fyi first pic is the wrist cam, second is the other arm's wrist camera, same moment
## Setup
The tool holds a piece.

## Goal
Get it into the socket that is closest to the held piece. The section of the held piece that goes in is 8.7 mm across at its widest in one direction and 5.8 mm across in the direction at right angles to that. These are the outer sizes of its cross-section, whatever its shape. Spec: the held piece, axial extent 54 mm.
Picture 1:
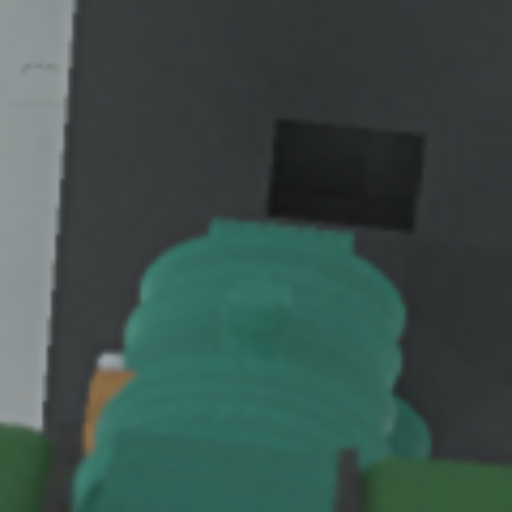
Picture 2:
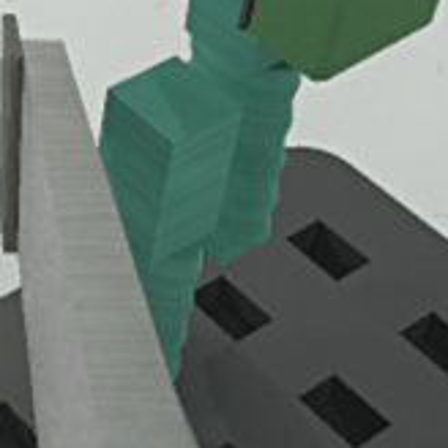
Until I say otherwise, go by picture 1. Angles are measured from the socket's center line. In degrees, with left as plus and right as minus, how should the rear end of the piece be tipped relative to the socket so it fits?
-2.4°
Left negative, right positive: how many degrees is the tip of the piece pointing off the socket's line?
2.4°
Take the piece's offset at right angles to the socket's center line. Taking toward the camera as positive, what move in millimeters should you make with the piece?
2.0 mm
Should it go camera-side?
Yes.
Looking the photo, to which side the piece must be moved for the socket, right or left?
Right
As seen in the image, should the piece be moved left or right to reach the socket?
Right
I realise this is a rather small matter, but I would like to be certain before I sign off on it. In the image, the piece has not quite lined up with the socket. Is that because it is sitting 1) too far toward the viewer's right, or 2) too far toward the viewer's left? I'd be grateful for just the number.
2
